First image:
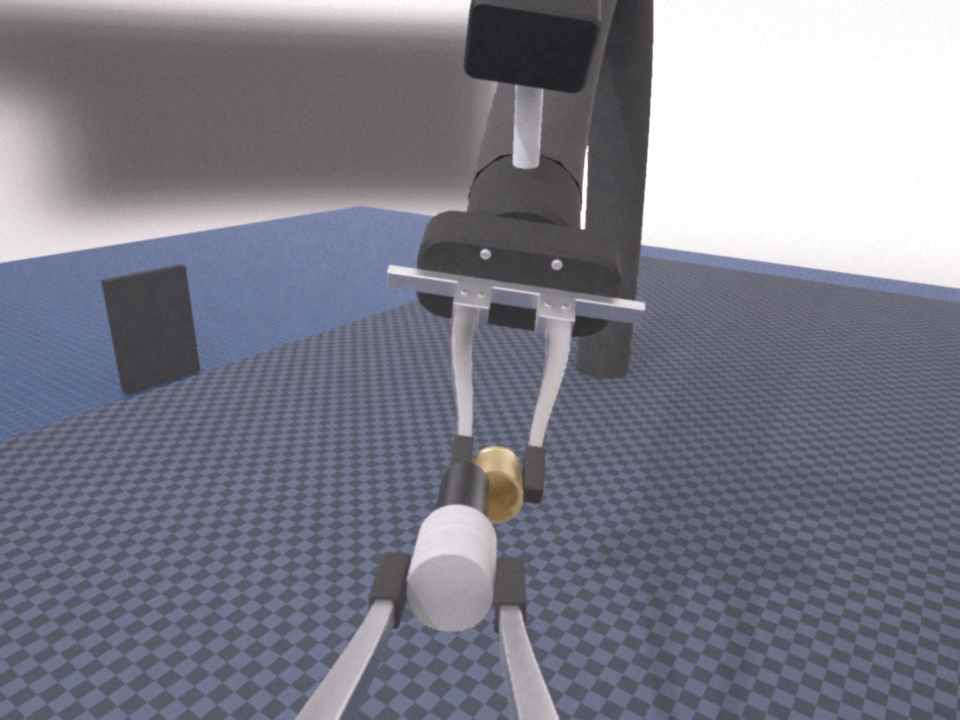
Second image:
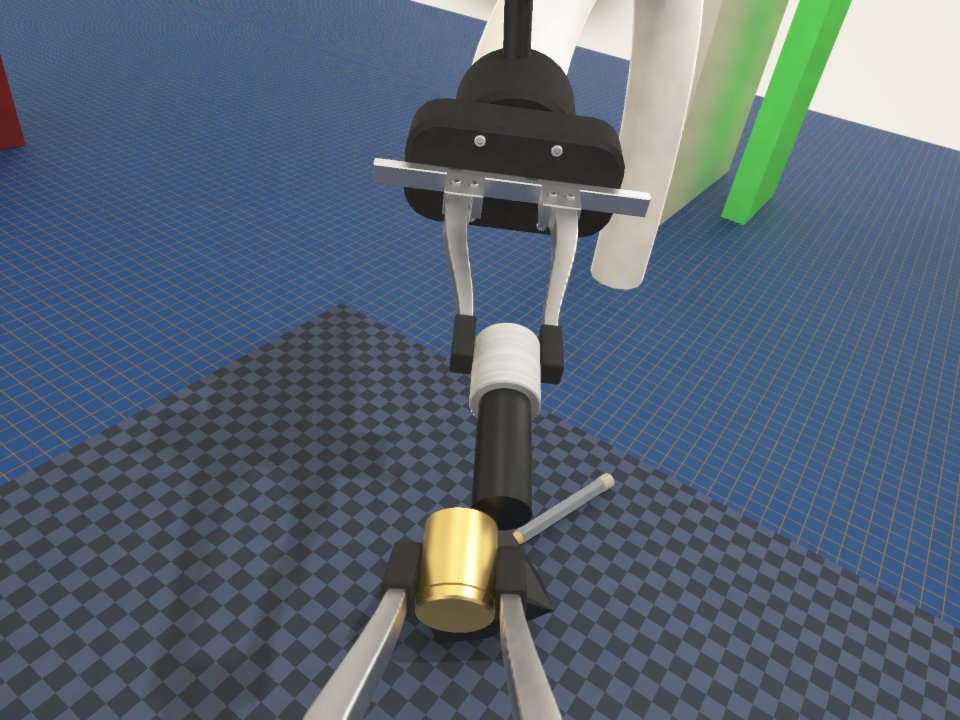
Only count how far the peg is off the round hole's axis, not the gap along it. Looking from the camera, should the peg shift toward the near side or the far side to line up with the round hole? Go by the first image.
Far side
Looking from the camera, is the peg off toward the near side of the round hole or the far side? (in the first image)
Near side
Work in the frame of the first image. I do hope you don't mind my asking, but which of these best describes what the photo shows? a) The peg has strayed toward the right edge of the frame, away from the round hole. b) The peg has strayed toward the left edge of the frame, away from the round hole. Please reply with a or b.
b
